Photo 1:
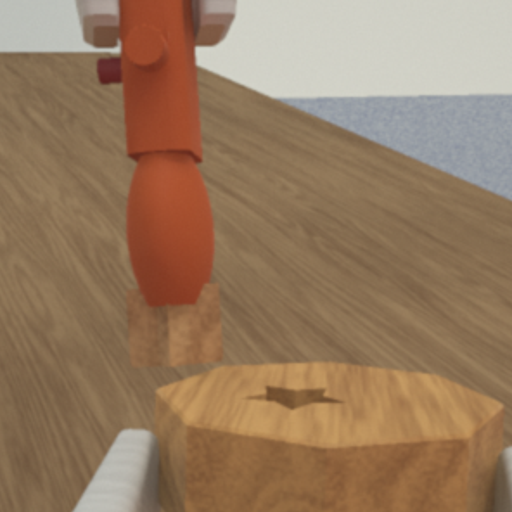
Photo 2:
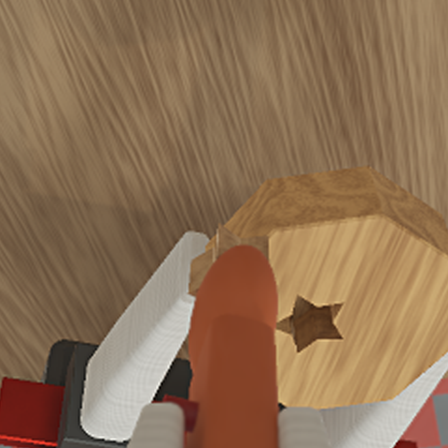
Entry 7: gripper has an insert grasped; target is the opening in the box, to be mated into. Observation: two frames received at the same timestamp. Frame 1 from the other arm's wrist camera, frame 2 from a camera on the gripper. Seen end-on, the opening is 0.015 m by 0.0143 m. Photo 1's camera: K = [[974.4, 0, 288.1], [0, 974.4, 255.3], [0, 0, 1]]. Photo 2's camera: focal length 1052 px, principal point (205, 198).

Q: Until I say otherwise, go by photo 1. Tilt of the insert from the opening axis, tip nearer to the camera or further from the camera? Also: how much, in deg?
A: 8° nearer
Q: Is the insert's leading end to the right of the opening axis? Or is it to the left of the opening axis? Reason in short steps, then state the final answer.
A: Tip at (179, 363), opening at (294, 396)
Gap along the axis ≈ 1.4 mm
Pushed straight in, it lands at (179, 372)
Its miss has a component of 115.3 px to the left
Scale that way ≈ 6.65 px/mm
Offset = 115.3 / 6.65 = 17.3 mm
=> left
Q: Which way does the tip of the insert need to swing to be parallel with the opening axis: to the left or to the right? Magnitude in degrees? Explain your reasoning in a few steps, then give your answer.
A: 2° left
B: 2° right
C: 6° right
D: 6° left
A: Tip at (179, 363)
50 mm back along its center line: (159, 50)
If it were straight, that would be at (186, 41)
The difference has a component of 30.5 px to the left
At about 6.42 px/mm, that's 30.5 / 6.42 = 4.8 mm
Its rear end leans asin(4.8 / 50) = 6° that way, so its tip points to the right
=> D
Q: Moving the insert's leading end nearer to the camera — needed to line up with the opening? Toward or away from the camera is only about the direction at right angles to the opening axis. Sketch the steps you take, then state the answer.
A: Photo 1: tip at (179, 363), opening at (294, 396)
Photo 2: tip at (234, 257), opening at (310, 323)
Let g be the gap along the axis, d the offset away from photo 1's camera, and s the offset to the right in photo 1
s ≈ -17.3 mm
In photo 1 it looks 4.5 mm out along the axis: 0.97 g + 0.23 d + 0.01 s = 4.5
In photo 2 it looks -13.7 mm out along the axis: 0.67 g - 0.7 d + 0.25 s = -13.7
Solving: g = 1.3 mm, d = 14.7 mm
=> yes
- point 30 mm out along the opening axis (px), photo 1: (301, 187)
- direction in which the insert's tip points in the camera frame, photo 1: [0.07, 1.00, -0.05]
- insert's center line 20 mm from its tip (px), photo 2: (232, 318)
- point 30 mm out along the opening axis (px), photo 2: (331, 445)
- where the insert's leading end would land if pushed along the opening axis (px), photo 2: (233, 252)
